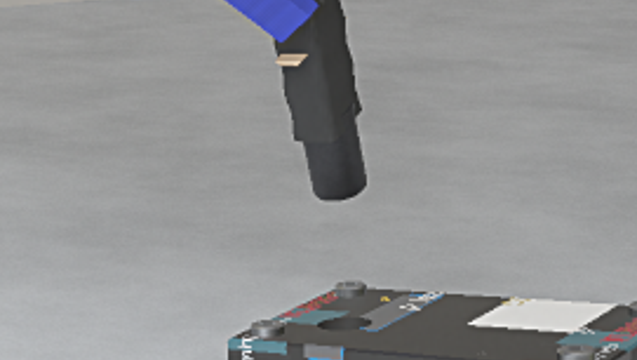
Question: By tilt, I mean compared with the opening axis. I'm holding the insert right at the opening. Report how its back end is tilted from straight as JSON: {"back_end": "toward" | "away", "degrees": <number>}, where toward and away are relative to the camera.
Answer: {"back_end": "toward", "degrees": 19}

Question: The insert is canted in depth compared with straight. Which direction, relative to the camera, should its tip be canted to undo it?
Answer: Toward the camera

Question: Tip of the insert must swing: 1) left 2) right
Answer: 1
